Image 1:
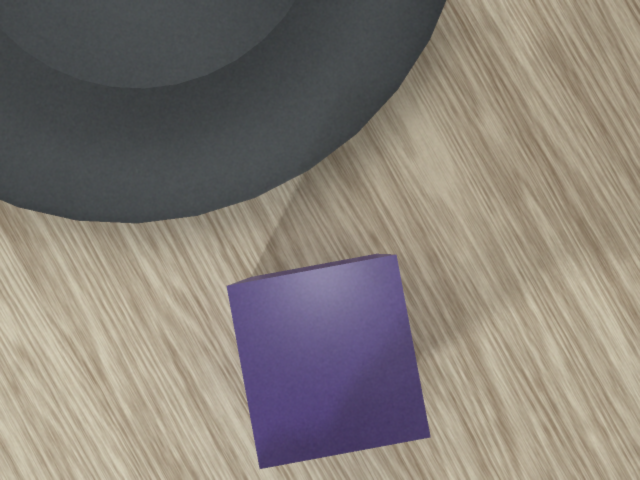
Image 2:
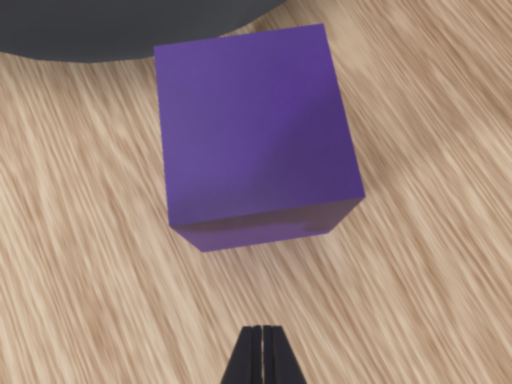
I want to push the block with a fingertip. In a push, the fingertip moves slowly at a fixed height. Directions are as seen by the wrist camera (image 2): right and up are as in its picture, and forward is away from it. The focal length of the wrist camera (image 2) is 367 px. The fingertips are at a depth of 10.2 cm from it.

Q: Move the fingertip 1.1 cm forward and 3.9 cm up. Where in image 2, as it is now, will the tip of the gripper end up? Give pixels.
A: [261, 195]

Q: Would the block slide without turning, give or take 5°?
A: Yes.
